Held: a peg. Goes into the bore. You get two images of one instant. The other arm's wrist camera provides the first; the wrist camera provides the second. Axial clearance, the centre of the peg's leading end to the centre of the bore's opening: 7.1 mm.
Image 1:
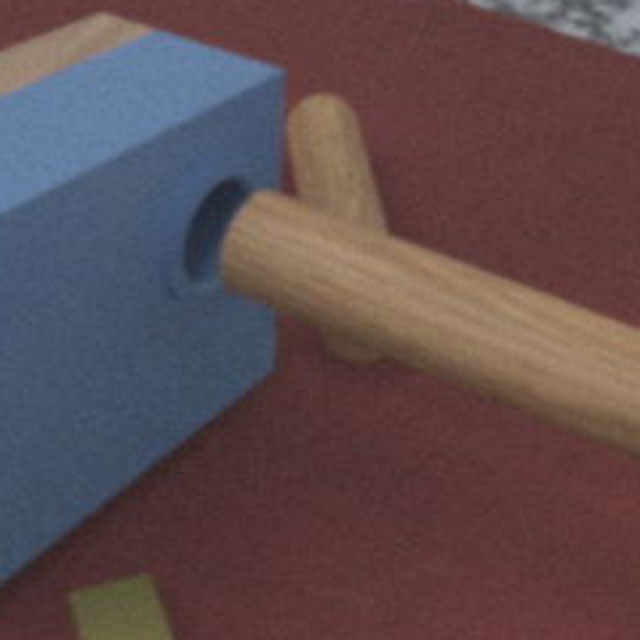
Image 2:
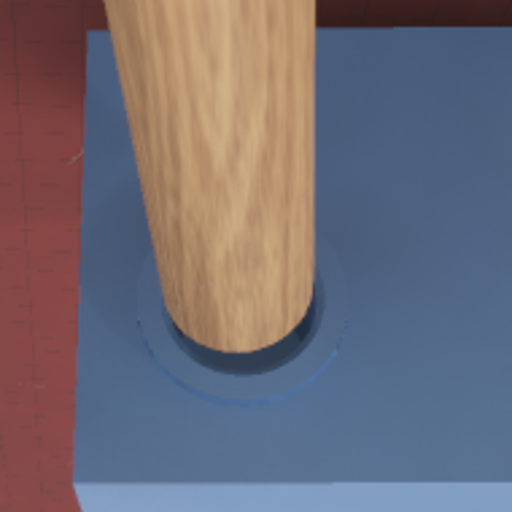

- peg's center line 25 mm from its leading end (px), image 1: (355, 282)
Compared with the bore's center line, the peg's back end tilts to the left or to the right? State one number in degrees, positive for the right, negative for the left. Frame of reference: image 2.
-3
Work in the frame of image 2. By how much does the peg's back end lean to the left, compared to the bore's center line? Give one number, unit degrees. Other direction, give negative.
3
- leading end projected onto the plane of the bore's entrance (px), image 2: (236, 298)
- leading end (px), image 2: (237, 281)
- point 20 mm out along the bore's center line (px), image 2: (244, 245)
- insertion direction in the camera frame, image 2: [0.02, 0.43, 0.90]
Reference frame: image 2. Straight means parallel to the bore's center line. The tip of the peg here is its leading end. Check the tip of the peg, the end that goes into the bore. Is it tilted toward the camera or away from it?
Toward the camera
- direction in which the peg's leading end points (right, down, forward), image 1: [-0.89, -0.30, 0.33]
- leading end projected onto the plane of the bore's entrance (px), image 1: (223, 230)
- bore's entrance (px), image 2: (242, 296)
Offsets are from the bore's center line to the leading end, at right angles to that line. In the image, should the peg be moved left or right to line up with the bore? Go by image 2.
Right
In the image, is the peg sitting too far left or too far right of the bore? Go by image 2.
Left
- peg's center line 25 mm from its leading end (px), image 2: (229, 203)
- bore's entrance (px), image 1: (221, 233)
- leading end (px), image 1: (251, 241)
